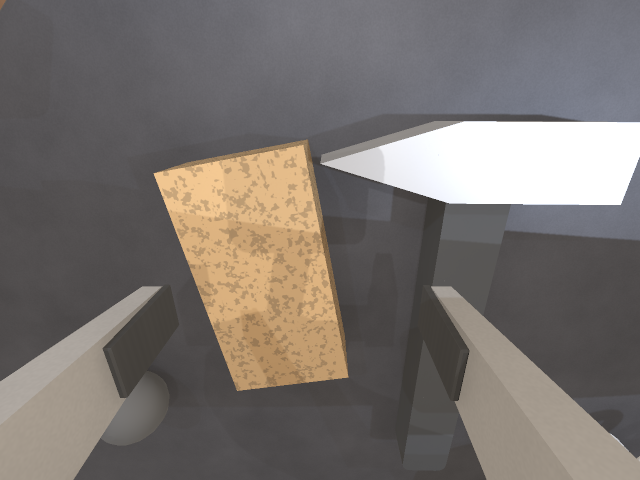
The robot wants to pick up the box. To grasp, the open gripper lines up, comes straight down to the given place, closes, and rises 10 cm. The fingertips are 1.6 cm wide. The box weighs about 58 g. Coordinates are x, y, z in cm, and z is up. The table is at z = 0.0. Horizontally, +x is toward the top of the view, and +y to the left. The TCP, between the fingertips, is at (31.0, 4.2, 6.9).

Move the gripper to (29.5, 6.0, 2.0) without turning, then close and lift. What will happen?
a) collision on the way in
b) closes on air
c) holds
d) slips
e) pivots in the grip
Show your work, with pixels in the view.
Open fingertips: (190, 273) and (352, 272)
Their height above the table: 2.0 cm
Way in: clear.
The fingers overlap it by 1.2 cm from their tips.
Width at the pads: 6.3 cm
Once gripped, the pads press on it about 10° from head-on.
Weight: about 58 g
Center of mass: (270, 272), 0.2 cm horizontally from the middle of where it's gripped
The pads can hold that.
Answer: c
